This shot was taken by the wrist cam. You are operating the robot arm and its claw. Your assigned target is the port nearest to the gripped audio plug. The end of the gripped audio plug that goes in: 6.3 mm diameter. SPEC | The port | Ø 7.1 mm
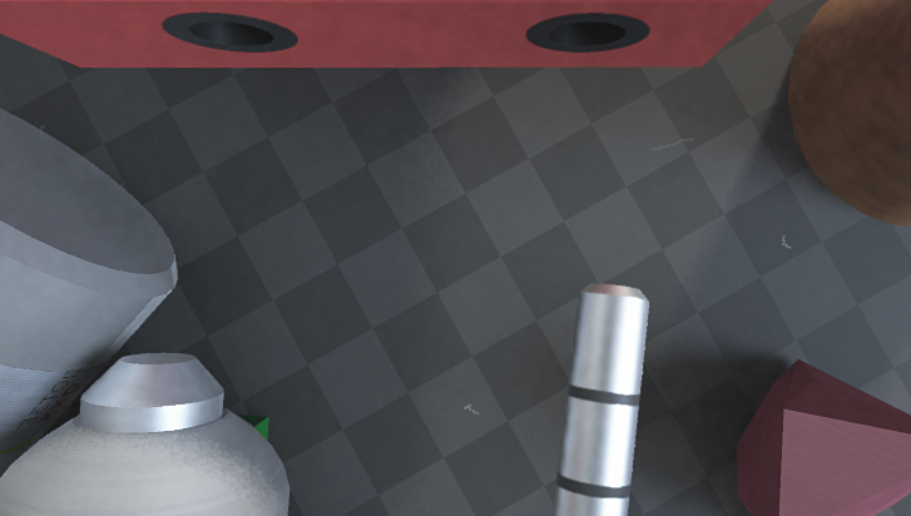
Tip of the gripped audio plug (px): (614, 286)
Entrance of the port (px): (587, 34)
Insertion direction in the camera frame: [-0.01, -1.00, 0.05]
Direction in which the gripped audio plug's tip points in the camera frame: [0.13, -0.98, 0.16]
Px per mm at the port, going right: 10.9
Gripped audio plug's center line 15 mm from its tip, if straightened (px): (617, 455)
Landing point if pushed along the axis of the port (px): (611, 33)
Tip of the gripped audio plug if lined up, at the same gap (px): (590, 287)
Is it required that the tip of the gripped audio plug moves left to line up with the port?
Yes
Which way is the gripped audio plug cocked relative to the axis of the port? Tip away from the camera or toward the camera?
Away
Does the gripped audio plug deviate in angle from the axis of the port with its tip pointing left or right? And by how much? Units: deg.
Right, 7°
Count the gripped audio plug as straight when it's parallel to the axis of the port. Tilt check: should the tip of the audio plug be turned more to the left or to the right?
left
